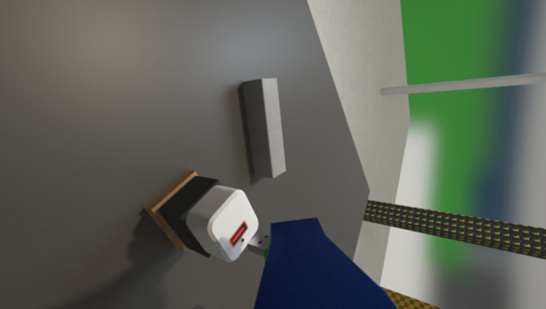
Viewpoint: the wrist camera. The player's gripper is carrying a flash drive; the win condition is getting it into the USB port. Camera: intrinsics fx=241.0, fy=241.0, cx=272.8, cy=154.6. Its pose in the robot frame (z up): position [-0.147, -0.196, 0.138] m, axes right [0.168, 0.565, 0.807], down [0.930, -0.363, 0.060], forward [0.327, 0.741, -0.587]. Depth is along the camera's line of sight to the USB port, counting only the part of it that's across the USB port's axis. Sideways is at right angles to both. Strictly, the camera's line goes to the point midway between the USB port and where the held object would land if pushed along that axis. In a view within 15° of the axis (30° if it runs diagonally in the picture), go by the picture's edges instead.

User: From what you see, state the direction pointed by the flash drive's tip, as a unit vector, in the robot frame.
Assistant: [0.00, 0.00, -1.00]

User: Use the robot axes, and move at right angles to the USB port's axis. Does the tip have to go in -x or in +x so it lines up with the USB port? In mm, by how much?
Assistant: -x, 1 mm

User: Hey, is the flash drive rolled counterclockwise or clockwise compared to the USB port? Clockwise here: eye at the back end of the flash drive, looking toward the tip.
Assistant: clockwise

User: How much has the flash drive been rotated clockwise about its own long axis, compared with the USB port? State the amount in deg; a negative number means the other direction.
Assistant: 19

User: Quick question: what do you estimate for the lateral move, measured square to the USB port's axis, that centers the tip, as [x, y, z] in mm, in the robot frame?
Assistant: [-0.9, -0.3, 0.0]

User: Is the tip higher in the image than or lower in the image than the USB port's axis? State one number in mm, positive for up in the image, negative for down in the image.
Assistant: 0

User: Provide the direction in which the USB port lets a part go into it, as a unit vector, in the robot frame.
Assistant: [0.00, 0.00, -1.00]

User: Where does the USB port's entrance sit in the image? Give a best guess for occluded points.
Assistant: (238, 233)

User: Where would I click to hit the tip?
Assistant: (255, 240)

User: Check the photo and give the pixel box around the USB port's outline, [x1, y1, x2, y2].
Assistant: [229, 221, 247, 246]

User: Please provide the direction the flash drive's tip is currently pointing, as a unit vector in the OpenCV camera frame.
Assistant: [-0.81, -0.06, 0.59]

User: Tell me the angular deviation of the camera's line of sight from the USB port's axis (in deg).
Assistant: 50 degrees

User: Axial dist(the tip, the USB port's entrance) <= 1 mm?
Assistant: no

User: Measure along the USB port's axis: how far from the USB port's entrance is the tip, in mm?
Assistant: 11 mm

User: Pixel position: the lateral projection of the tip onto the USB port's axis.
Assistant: (254, 239)

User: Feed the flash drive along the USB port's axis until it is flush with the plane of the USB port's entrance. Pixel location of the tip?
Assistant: (239, 234)
